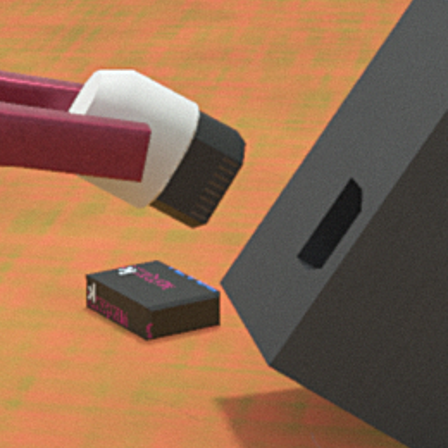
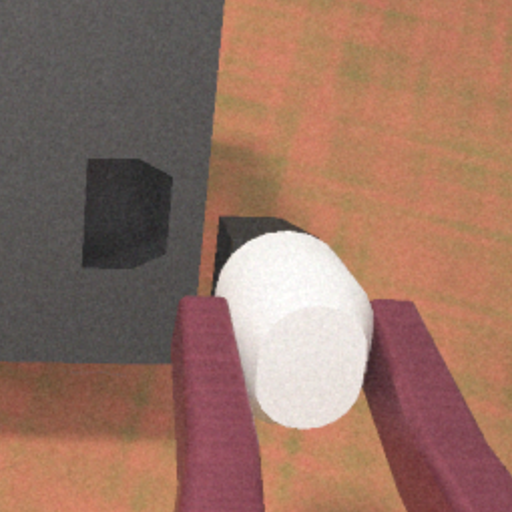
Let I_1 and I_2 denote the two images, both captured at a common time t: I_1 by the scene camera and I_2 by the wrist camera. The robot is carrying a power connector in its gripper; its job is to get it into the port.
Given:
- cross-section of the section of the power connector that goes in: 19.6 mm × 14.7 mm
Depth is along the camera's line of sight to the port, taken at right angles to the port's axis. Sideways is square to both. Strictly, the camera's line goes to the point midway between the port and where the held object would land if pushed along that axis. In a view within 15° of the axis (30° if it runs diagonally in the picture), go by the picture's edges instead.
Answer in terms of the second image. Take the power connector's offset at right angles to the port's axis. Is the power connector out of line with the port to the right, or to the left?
right

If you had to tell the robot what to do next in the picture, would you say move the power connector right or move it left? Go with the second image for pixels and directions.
I'd say move it left.

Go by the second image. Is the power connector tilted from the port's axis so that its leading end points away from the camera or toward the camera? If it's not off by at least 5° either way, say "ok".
ok

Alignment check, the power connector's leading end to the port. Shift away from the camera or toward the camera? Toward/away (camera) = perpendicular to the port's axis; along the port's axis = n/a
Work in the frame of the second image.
Toward

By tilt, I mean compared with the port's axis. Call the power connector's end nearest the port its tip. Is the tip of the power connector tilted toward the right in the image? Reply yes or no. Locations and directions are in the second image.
yes
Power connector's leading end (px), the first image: (218, 184)
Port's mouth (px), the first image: (332, 228)
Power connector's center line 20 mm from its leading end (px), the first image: (128, 135)
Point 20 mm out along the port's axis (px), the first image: (249, 179)
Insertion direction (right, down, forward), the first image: [0.86, 0.49, 0.13]
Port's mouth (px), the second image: (127, 214)
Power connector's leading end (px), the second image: (261, 279)
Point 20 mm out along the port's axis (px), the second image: (142, 248)
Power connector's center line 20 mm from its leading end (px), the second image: (291, 333)
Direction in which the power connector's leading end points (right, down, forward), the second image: [0.05, -0.39, 0.92]
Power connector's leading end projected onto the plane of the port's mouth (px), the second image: (221, 225)
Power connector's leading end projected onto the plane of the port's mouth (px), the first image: (349, 260)

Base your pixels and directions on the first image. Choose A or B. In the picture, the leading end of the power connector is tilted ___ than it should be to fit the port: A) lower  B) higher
B
